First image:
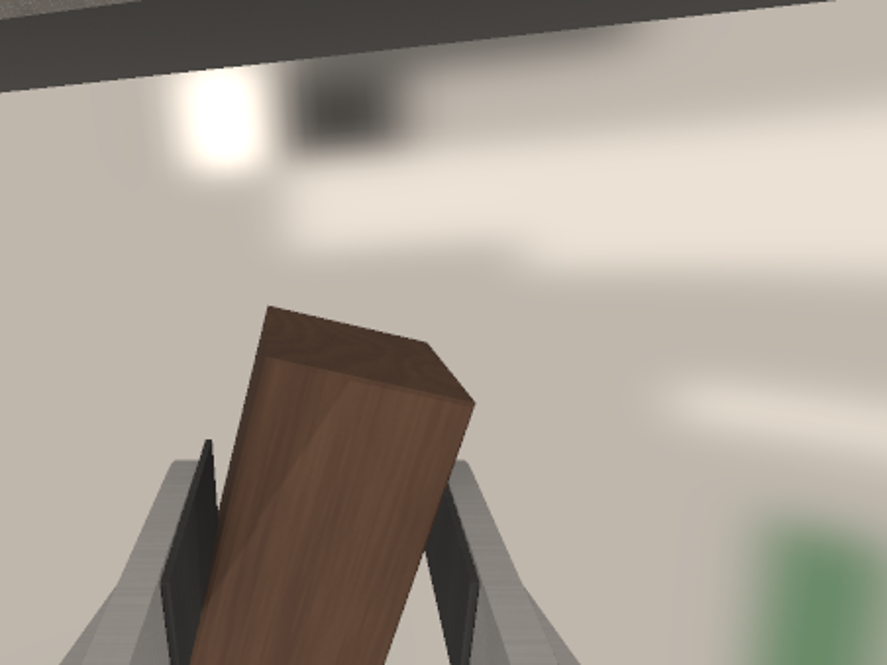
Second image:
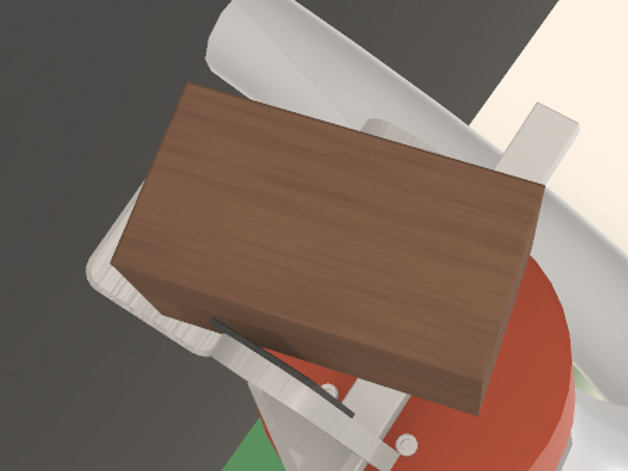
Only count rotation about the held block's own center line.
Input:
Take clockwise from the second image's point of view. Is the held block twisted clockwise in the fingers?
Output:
No
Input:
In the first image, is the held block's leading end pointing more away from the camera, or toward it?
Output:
Away
